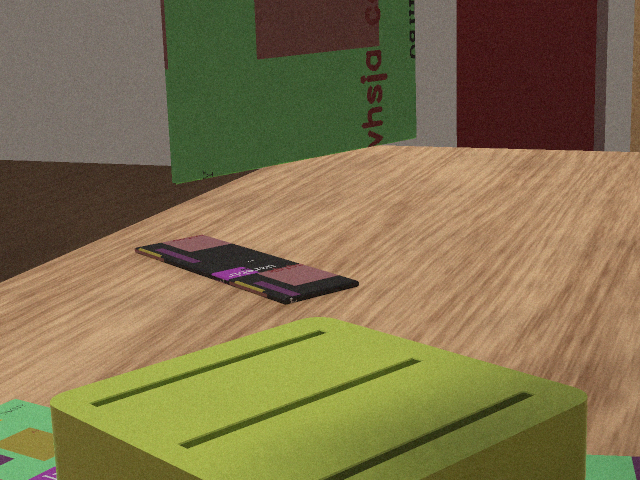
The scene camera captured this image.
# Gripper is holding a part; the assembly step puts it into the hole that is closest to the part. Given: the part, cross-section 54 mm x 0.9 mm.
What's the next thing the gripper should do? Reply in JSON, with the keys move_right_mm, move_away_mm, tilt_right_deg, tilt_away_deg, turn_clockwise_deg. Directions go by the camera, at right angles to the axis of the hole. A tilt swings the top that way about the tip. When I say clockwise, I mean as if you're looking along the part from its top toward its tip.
{"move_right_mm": -0.5, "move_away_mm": -0.5, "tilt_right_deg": 0, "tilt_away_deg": 0, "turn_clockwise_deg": 0}
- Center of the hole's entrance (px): [310, 398]
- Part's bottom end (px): [305, 159]
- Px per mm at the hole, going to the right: 5.7
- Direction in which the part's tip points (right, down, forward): [0.03, 0.97, 0.24]
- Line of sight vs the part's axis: 80°
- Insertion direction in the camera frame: [0.03, 0.97, 0.23]
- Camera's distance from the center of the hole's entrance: 20.5 cm
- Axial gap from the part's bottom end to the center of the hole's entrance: 0.0423 m
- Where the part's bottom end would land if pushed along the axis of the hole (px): [313, 397]
